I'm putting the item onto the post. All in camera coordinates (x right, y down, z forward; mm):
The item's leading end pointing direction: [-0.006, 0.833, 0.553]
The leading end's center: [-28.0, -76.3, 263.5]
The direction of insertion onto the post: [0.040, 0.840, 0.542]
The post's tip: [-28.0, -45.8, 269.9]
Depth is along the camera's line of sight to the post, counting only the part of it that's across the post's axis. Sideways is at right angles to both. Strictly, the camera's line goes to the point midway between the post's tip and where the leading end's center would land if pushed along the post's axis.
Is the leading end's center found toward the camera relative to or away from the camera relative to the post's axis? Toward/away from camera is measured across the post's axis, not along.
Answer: Away
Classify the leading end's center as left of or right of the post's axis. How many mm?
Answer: Right, 2.5 mm
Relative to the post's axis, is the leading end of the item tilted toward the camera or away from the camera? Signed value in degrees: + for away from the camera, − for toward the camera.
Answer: 1
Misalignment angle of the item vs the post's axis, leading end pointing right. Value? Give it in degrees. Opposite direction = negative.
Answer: -3
